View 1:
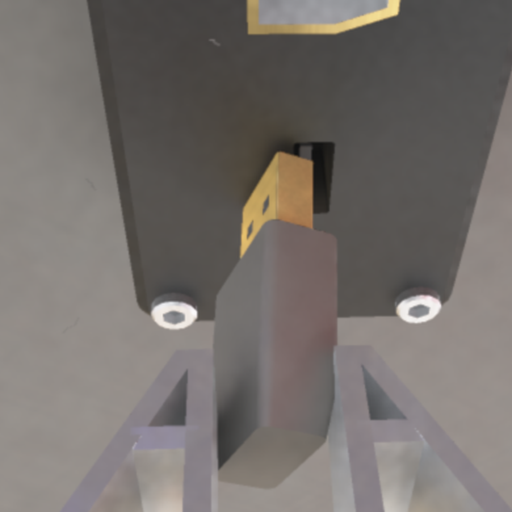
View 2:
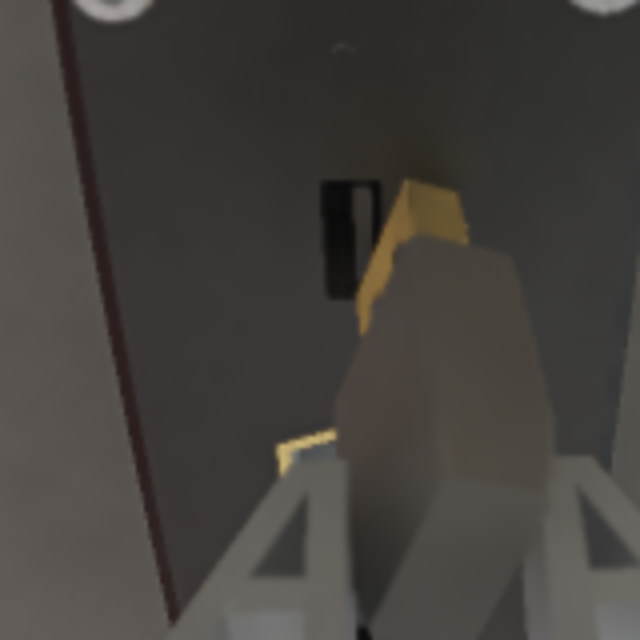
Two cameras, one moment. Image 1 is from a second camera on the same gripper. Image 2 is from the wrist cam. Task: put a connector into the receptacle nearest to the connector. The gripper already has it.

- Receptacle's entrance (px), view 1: (312, 179)
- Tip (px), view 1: (277, 185)
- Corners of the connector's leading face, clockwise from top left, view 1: (278, 149), (313, 160), (275, 217), (242, 208)
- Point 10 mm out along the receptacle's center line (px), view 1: (317, 241)
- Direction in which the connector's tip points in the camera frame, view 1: [0.02, -0.84, 0.55]
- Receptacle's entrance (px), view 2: (352, 241)
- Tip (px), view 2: (406, 245)
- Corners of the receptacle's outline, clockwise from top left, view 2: (318, 180), (381, 179), (384, 298), (325, 299)
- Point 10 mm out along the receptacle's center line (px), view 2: (351, 324)
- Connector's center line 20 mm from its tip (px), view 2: (431, 406)
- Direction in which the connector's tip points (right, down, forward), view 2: [-0.12, -0.63, 0.77]
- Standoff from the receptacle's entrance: 0.1 cm
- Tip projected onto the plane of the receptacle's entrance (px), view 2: (406, 239)
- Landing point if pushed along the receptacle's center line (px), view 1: (276, 180)
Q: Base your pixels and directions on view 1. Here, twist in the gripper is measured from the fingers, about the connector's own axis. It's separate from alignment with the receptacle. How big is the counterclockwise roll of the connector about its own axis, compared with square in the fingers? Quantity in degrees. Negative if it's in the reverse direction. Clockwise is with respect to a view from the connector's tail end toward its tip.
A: -21
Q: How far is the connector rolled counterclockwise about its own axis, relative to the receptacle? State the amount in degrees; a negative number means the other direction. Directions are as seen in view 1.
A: -21
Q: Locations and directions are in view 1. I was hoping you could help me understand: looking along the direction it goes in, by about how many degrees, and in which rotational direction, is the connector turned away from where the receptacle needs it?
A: 21° clockwise
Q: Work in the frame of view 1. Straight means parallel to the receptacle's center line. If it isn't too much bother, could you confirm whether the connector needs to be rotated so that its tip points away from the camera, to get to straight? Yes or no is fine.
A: Yes
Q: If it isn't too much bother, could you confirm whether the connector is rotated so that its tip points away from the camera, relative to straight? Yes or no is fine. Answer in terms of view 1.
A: No
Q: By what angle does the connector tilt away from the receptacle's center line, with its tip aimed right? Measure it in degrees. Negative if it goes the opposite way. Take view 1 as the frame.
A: 4
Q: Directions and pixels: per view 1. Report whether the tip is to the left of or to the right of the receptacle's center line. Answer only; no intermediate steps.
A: Left
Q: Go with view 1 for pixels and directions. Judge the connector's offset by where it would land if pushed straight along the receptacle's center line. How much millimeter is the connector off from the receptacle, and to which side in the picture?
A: 4 mm to the left
